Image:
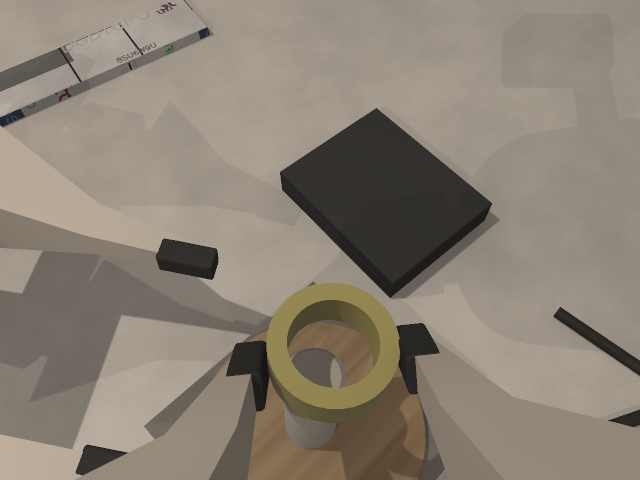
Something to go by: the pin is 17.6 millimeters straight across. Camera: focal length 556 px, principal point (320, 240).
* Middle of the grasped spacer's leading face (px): (330, 359)
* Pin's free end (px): (314, 375)
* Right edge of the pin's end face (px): (341, 379)
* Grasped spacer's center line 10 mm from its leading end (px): (332, 345)
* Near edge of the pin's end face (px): (311, 402)
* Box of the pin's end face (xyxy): [288, 350, 341, 402]
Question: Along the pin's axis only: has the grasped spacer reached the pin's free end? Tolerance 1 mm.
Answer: No
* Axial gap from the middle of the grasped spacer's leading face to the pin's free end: 9.7 mm
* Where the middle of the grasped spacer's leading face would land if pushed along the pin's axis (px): (328, 372)
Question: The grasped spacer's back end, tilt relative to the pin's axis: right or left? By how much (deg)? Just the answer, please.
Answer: 1° right
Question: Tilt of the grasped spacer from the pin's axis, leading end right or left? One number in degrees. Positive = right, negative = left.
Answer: -1
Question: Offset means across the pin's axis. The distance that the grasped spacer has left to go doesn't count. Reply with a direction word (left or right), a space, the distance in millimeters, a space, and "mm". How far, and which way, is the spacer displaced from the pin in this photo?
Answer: right 3.5 mm
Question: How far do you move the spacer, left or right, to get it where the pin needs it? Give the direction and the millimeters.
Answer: 3.5 mm left
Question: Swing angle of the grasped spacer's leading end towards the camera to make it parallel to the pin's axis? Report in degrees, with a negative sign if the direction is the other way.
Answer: 0
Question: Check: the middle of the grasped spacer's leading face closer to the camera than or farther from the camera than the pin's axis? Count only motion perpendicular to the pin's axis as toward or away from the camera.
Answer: Farther
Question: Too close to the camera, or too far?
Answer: Too far.
